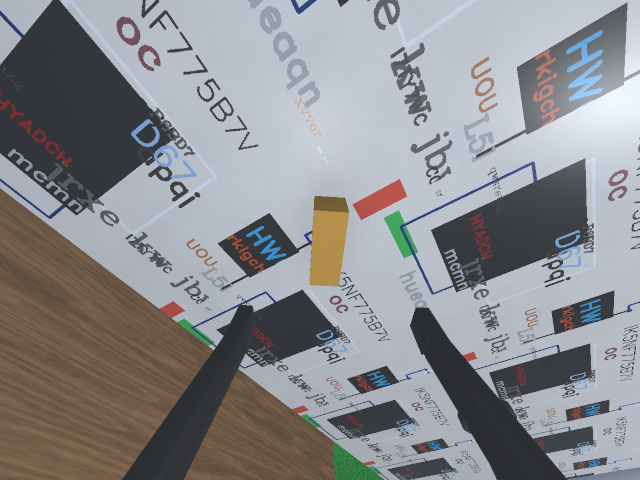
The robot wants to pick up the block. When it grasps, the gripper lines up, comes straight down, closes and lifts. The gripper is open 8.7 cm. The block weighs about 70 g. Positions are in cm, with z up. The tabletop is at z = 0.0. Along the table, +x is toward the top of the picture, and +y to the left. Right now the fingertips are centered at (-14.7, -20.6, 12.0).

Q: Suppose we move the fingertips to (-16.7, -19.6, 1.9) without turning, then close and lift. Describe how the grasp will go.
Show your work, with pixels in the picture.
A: Open fingertips: (272, 247) and (362, 249)
Their height above the table: 1.9 cm
Way in: clear.
The fingers overlap it by 1.5 cm from their tips.
Width at the pads: 2.9 cm
Once gripped, the pads press on it head-on.
Weight: about 70 g
Center of mass: (326, 242), 0.6 cm horizontally from the middle of where it's gripped
The pads can hold that.
Answer: It's held firmly, and lifts cleanly.
